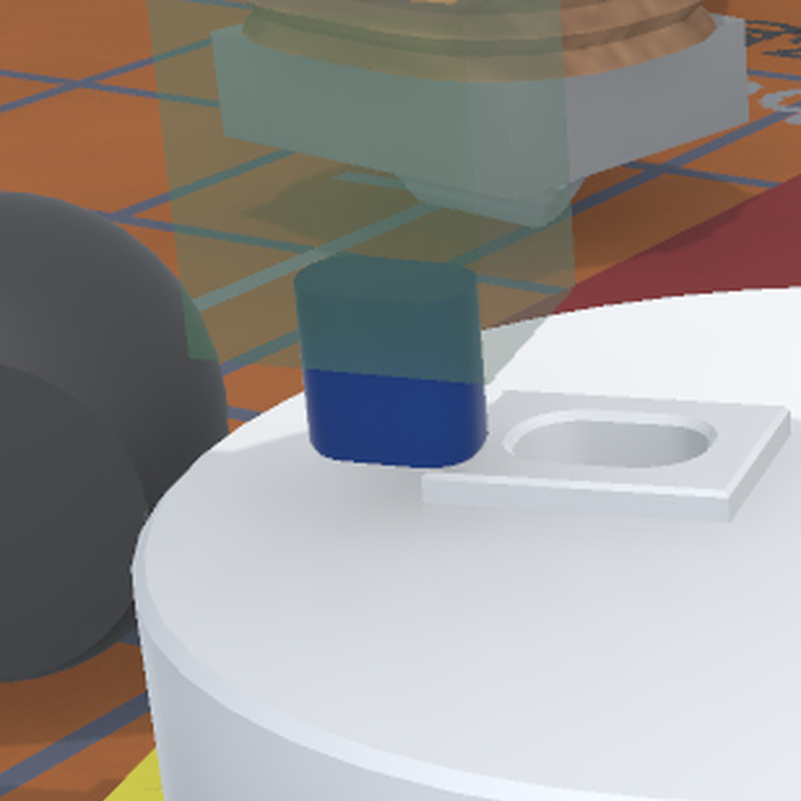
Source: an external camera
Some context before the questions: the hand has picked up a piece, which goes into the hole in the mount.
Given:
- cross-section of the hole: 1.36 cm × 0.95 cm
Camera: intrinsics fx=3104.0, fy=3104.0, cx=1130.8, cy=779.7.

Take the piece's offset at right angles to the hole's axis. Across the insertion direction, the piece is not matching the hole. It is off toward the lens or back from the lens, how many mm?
Toward the lens, 1.3 mm.

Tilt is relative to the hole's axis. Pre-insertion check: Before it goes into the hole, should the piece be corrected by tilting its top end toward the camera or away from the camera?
Its top end should be tilted 2.4° away from the camera.

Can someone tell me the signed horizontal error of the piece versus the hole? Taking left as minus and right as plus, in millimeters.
-14.4 mm

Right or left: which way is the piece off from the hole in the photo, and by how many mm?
Left, 14.4 mm

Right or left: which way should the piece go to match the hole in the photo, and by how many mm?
Right, 14.4 mm
